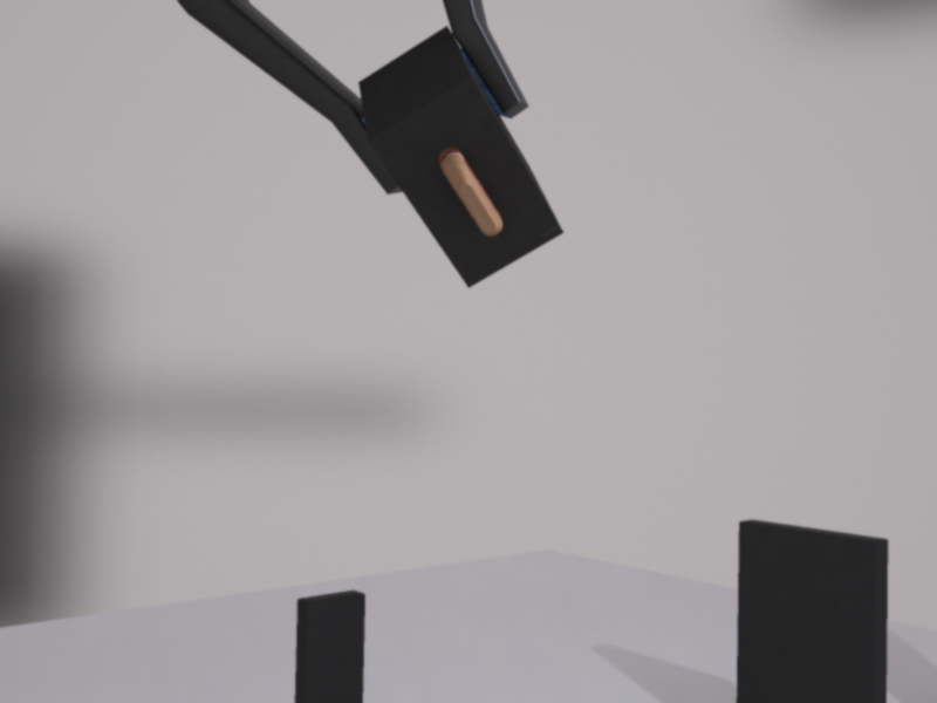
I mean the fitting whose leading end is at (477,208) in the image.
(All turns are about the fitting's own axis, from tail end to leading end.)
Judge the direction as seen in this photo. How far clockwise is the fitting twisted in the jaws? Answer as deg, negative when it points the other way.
4

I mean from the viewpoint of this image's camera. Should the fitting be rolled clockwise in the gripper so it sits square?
no
